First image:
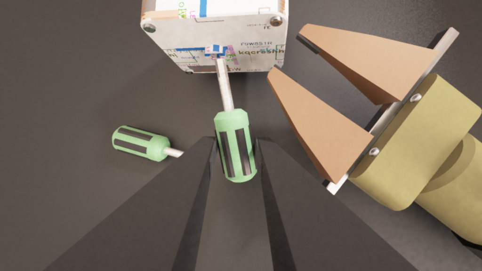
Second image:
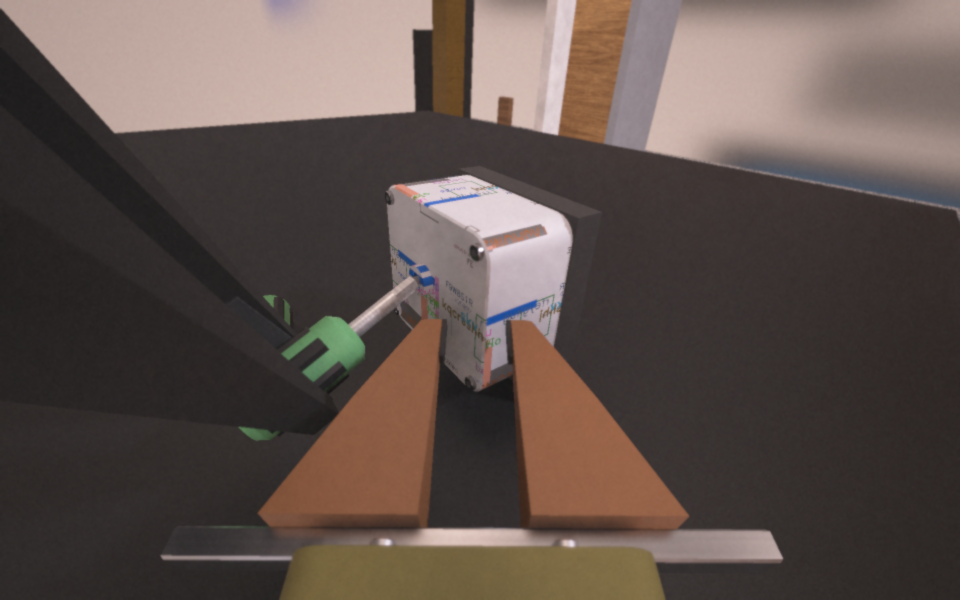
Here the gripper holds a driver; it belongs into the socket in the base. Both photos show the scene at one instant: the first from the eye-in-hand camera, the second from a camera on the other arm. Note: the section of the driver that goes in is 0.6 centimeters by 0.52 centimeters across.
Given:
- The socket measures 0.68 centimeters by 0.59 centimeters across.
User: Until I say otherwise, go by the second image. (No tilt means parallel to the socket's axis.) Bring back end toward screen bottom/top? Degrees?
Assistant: Toward screen top, 22°
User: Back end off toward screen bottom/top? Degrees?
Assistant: Toward screen bottom, 22°
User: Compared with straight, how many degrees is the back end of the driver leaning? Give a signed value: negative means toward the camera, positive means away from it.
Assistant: +3°
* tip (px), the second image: (414, 282)
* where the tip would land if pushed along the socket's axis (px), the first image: (219, 54)
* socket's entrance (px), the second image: (416, 280)
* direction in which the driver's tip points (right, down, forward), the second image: [0.67, -0.62, 0.42]
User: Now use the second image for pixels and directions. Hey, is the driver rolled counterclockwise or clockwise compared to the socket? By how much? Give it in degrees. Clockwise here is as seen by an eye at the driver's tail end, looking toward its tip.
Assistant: Unclear from this view: somewhere between 17 deg clockwise and 13 deg counterclockwise. A closer look or another angle would help.
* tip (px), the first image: (219, 59)
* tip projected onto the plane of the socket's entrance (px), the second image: (420, 280)
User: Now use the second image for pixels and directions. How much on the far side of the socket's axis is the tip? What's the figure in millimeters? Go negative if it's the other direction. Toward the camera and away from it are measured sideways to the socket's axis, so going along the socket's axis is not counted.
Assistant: -3
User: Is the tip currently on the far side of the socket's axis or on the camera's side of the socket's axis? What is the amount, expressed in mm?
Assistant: camera's side, 3 mm
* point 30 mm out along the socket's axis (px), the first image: (212, 107)
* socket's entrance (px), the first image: (215, 56)
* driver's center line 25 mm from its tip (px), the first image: (227, 102)
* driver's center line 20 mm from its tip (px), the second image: (373, 315)
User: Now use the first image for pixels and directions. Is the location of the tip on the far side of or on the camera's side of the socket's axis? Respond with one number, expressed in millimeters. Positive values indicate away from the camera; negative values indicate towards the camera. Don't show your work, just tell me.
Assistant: -2
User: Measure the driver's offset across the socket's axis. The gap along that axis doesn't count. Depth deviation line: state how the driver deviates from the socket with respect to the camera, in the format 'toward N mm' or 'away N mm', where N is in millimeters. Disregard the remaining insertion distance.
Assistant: toward 2 mm
